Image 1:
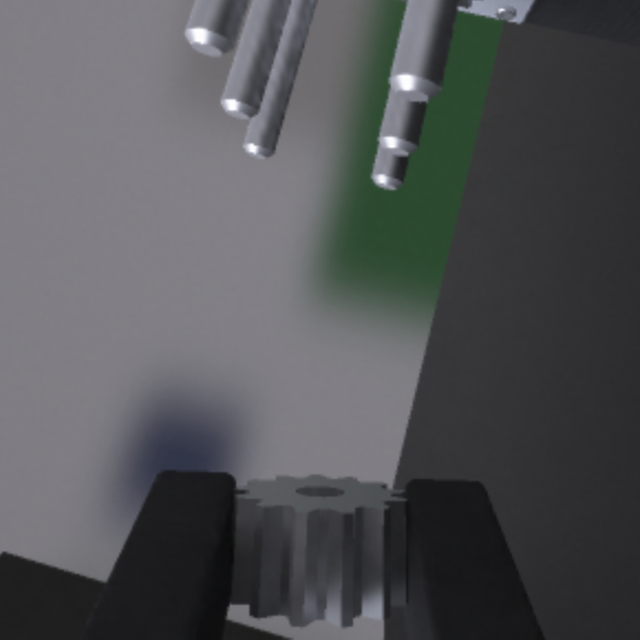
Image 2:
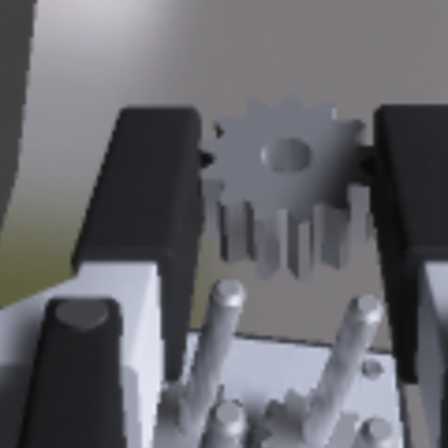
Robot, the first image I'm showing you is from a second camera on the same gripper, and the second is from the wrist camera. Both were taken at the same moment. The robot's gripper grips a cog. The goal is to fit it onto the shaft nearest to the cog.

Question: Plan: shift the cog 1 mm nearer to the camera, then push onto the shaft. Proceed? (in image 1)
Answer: Not yet. Tilt the cog's rear end 12° to the left, pivoting on its leading end. Then make that move, and push it straight on.
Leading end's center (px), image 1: (320, 491)
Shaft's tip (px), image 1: (396, 151)
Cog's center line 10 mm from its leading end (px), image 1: (317, 582)
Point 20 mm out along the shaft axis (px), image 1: (366, 287)
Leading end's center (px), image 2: (287, 214)
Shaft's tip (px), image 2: (227, 413)
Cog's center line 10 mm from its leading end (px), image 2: (287, 160)
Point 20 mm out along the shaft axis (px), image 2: (251, 337)
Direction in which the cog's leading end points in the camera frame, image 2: [0.04, 0.75, 0.66]
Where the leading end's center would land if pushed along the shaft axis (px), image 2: (228, 409)
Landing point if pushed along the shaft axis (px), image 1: (395, 152)
